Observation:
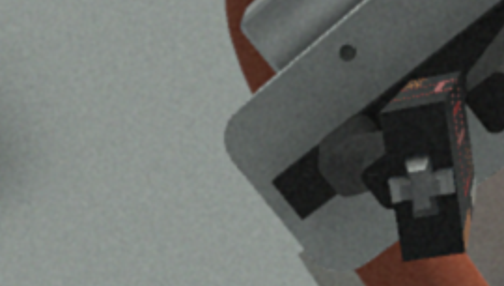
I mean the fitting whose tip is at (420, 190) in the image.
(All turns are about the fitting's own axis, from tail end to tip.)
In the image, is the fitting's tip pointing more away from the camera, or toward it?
Toward

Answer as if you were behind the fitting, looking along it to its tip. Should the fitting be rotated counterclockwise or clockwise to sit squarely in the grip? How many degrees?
28° clockwise

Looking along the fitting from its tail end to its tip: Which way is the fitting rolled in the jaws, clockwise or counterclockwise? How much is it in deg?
28° counterclockwise
